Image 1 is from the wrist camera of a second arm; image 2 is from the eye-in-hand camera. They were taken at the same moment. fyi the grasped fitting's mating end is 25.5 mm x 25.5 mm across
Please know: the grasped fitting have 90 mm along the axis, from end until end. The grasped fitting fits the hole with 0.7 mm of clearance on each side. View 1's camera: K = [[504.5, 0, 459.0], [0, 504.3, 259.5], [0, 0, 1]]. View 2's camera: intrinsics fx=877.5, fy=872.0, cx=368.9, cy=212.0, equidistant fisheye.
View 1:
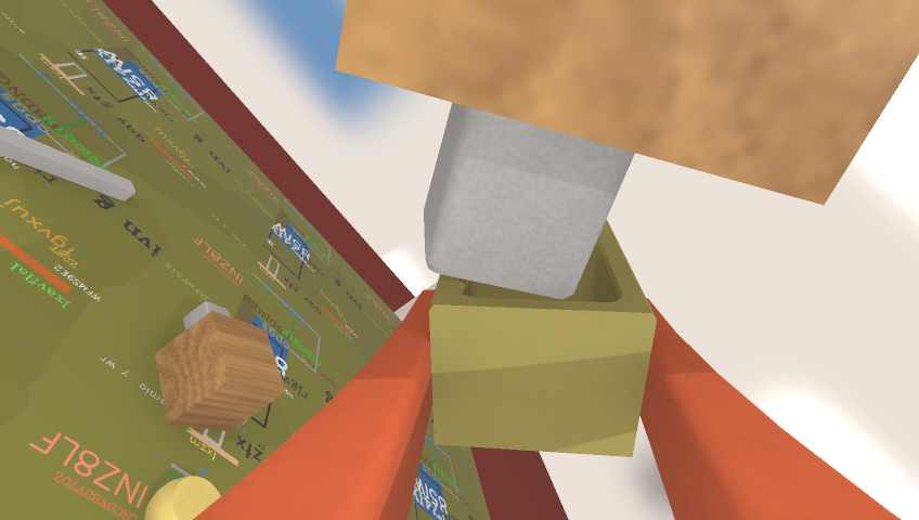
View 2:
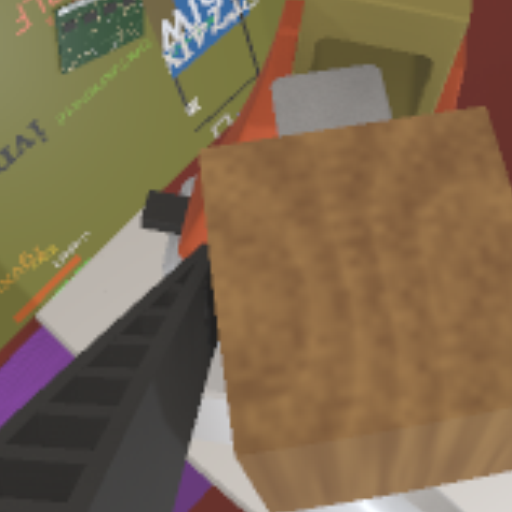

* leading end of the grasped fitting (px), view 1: [490, 253]
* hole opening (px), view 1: [536, 264]
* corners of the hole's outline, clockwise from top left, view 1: [471, 236], [597, 239], [622, 301], [460, 295]
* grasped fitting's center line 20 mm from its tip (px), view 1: [526, 148]
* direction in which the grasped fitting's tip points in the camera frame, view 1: [-0.27, 0.87, 0.42]
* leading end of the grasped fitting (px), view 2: [326, 101]
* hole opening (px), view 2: [366, 84]
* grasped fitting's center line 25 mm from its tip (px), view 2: [344, 188]
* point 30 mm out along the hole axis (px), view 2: [353, 187]
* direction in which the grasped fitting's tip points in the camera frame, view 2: [-0.18, -0.86, 0.48]
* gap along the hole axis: 4 mm
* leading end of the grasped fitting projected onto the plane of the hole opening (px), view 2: [328, 89]
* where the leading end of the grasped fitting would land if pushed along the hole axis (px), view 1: [490, 273]
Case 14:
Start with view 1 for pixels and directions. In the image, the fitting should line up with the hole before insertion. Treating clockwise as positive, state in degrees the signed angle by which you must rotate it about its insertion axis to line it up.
+10°
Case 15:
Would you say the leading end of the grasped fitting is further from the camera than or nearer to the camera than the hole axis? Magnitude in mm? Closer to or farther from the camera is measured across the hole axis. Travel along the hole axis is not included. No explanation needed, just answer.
5 mm nearer
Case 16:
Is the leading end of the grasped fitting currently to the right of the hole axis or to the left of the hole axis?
left
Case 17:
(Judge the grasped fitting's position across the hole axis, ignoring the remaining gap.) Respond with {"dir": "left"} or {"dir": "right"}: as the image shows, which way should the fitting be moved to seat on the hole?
{"dir": "right"}
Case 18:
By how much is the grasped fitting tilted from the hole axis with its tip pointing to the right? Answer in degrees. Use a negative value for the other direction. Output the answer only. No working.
-16
